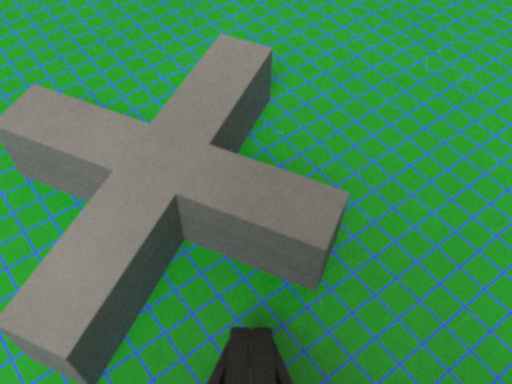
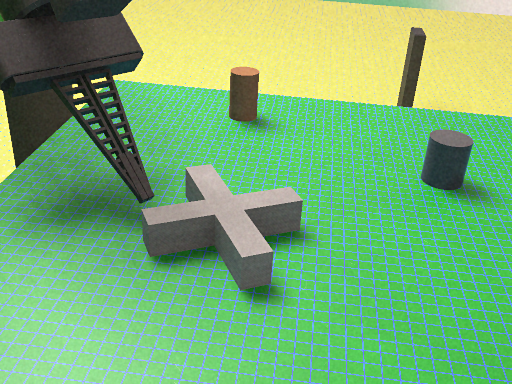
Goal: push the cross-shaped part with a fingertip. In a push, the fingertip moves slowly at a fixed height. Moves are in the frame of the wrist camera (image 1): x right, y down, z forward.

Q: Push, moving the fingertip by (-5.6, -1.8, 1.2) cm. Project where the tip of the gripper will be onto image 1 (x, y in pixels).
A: (61, 268)

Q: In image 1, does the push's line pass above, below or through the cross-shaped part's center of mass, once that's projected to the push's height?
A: Below it

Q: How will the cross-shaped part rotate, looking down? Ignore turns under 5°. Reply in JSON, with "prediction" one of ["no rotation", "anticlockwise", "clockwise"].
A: {"prediction": "clockwise"}
